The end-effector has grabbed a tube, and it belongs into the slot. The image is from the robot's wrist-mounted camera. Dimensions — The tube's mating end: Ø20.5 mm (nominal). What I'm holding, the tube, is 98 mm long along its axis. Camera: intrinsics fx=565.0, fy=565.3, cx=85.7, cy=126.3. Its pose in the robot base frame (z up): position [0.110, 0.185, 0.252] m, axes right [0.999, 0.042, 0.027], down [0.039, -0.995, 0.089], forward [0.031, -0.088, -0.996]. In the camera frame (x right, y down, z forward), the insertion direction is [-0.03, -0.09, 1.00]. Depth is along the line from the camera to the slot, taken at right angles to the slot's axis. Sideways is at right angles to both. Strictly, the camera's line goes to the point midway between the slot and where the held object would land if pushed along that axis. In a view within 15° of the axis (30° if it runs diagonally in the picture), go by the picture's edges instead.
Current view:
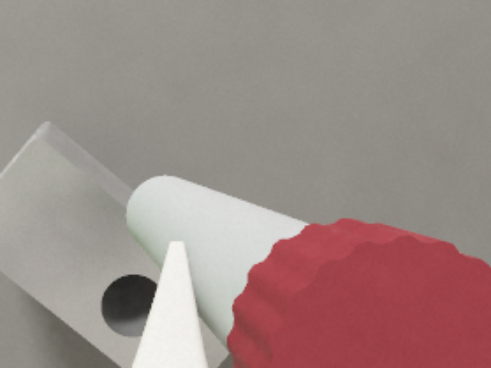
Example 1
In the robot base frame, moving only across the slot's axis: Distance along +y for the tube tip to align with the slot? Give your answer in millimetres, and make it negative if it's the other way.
-40.0
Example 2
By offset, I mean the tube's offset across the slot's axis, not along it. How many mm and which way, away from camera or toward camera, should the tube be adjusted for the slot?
35.6 mm away from the camera.
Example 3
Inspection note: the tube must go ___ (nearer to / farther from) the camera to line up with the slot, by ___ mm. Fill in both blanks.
Farther from, 35.6 mm
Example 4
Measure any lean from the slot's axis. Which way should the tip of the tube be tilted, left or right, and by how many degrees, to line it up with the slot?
Right, 5 degrees
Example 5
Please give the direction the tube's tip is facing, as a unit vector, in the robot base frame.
[-0.05, -0.10, -0.99]
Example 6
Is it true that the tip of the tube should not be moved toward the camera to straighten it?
No
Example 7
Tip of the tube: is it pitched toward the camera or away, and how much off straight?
Away, 4°
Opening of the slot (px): [133, 305]
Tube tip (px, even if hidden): [164, 214]
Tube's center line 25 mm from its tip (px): [189, 231]
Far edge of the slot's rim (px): [145, 334]
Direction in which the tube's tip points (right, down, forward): [-0.08, 0.00, 1.00]
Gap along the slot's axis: 36.5 mm
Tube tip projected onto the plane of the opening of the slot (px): [145, 187]
